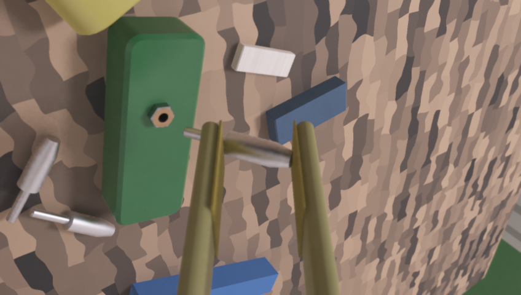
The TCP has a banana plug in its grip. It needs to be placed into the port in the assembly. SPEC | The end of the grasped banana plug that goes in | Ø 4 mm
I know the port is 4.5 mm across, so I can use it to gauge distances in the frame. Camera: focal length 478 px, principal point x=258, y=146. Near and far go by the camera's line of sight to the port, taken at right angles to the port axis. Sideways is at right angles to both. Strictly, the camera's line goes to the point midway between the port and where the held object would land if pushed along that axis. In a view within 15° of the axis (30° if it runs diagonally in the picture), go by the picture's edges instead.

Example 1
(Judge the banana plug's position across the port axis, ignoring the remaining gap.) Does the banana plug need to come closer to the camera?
No.
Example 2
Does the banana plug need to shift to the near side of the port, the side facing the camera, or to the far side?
far
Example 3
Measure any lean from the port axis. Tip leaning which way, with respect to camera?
Toward the camera.
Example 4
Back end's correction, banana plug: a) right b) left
b
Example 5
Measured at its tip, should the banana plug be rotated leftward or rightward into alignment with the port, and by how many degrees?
Rightward, 30°
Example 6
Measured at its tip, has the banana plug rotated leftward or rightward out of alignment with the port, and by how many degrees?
Leftward, 30°
